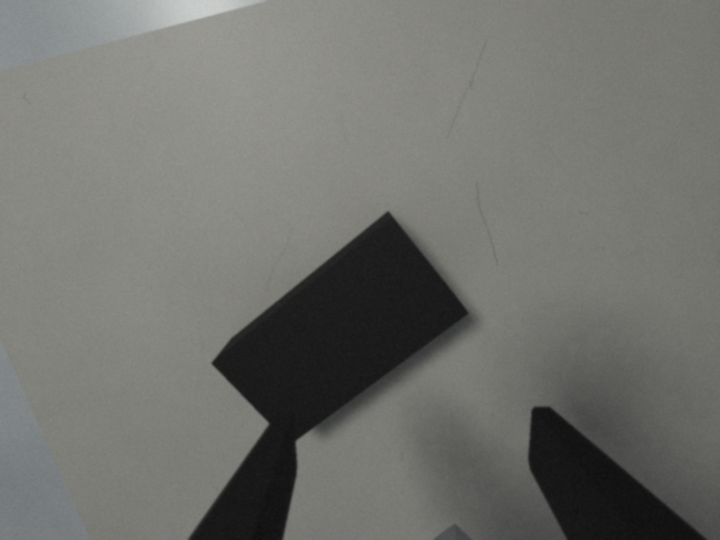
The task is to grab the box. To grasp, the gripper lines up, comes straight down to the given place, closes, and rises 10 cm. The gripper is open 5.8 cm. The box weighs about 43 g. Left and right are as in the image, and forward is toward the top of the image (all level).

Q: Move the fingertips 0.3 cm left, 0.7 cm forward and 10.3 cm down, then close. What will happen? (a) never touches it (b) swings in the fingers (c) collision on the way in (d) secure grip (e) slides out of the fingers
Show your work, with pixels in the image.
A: Open fingertips: [323, 295] and [443, 292]
Their height above the table: 1.1 cm
Way in: a finger hits the box at [320, 322].
Answer: c
